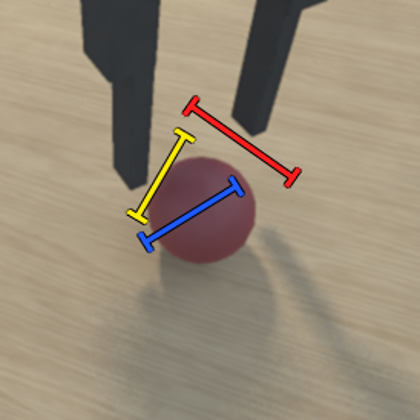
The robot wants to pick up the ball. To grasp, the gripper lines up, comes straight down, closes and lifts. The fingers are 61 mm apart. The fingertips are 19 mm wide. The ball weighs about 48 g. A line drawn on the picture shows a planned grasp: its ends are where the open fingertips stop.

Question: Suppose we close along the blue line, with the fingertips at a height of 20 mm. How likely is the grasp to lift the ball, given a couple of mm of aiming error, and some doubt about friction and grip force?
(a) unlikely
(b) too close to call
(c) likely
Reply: c
